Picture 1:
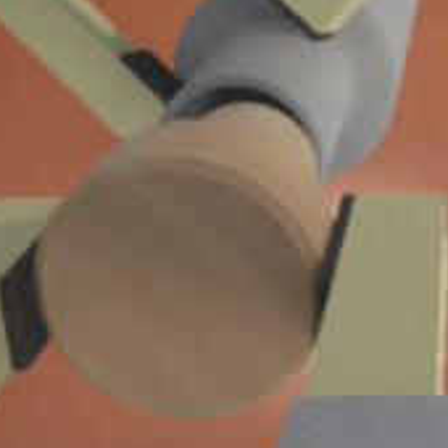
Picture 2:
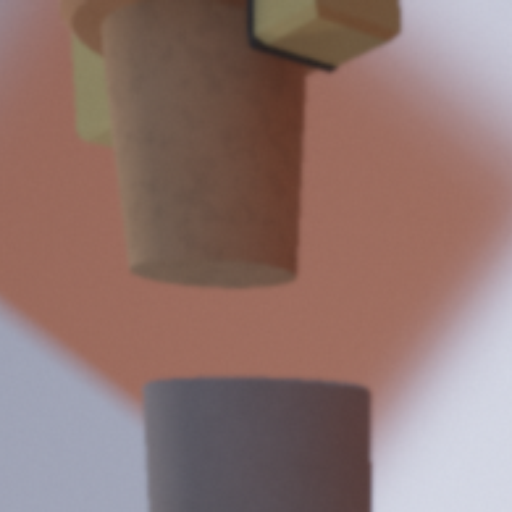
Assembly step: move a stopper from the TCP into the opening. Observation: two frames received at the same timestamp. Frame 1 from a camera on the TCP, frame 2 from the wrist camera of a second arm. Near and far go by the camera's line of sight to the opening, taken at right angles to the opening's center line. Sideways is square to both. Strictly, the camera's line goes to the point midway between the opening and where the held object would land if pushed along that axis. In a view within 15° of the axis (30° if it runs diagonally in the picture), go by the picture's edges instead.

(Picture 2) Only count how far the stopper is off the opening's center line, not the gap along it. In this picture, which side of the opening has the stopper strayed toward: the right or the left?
It has strayed toward the left.
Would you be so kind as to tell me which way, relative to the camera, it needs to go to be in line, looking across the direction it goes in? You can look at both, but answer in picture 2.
Toward the camera
